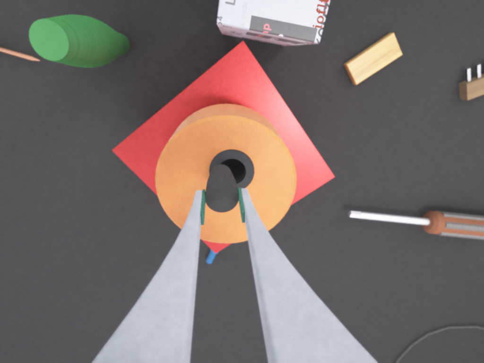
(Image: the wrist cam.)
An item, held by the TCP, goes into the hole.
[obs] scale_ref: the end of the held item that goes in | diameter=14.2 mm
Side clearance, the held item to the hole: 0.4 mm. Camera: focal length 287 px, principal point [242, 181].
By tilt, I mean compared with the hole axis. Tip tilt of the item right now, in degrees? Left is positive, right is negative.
+2.7°
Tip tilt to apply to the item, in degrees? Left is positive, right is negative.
-2.7°
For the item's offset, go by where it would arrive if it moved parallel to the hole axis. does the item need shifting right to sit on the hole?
yes
